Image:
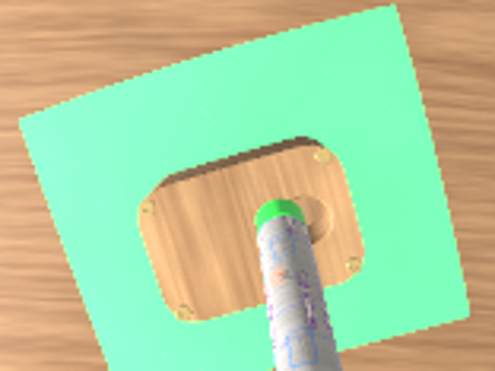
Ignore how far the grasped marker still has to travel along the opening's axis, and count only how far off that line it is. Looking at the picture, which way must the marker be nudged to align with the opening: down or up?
Down

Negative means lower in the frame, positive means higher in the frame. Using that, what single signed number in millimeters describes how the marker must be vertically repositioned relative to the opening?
-1.8 mm

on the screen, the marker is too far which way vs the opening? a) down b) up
b

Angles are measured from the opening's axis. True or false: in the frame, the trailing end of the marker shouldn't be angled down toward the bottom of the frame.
True

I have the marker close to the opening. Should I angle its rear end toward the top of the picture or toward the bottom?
Top

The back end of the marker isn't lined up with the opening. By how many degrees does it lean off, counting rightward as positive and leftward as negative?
+4°

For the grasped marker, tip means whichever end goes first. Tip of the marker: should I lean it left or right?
Right.

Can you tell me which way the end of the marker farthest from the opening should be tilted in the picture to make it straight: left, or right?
Left

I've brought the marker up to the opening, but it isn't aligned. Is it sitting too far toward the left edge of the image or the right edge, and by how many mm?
The left edge, 10.0 mm
